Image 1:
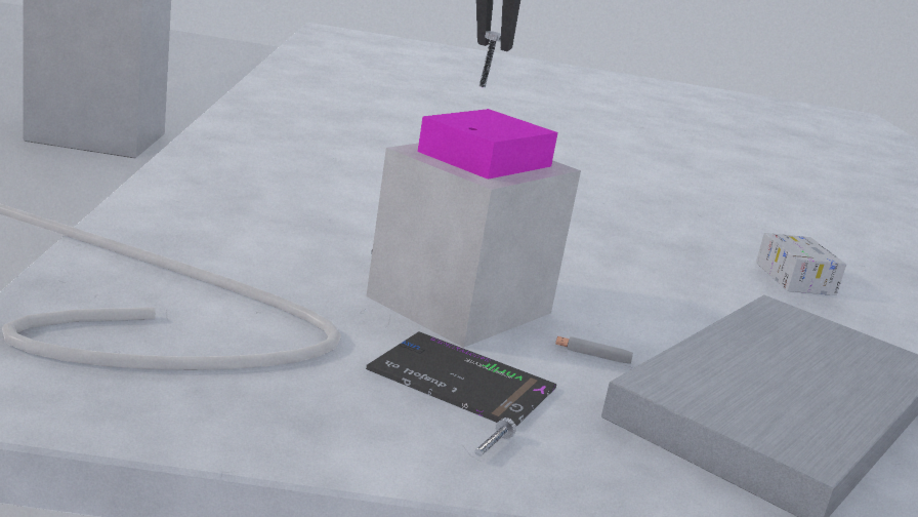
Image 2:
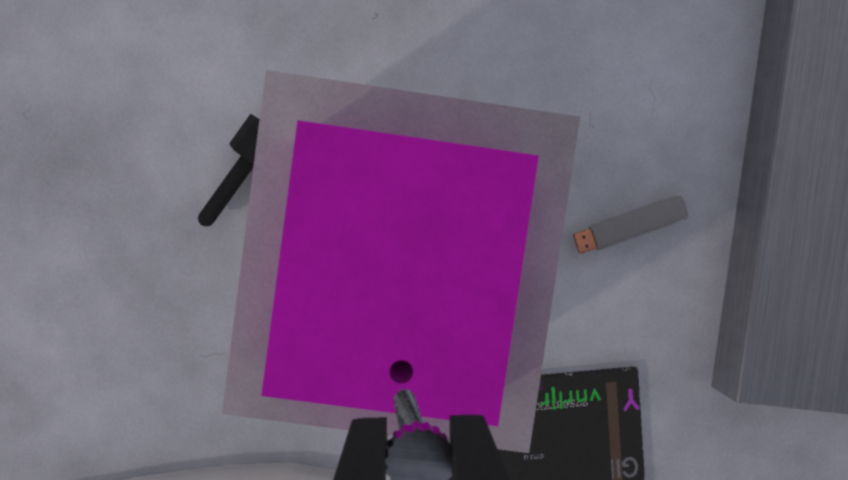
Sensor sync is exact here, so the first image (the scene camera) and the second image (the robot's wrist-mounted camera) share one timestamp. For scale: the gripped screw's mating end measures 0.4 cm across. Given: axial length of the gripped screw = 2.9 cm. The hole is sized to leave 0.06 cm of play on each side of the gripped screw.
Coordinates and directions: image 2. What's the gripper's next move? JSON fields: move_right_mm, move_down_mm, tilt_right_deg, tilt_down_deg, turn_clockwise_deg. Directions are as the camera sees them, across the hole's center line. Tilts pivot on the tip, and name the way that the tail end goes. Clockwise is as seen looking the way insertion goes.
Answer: {"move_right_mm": -0.7, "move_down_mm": 1.4, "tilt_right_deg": -4, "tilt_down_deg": 0, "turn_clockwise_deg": 0}
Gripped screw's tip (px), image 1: [482, 86]
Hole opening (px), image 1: [472, 129]
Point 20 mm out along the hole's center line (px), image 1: [478, 93]
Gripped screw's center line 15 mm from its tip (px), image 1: [488, 59]
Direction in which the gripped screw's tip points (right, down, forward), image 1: [-0.22, 0.90, 0.39]
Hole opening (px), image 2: [401, 371]
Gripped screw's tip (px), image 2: [404, 399]
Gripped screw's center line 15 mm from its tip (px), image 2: [411, 427]
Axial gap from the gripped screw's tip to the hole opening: 23.7 mm
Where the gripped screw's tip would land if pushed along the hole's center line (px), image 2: [404, 365]
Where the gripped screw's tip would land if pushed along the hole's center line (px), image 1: [475, 129]
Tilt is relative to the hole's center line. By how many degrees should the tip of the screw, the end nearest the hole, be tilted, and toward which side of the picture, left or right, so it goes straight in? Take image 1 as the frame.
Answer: 4° to the right
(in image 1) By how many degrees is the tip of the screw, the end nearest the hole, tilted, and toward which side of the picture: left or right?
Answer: 4° to the left
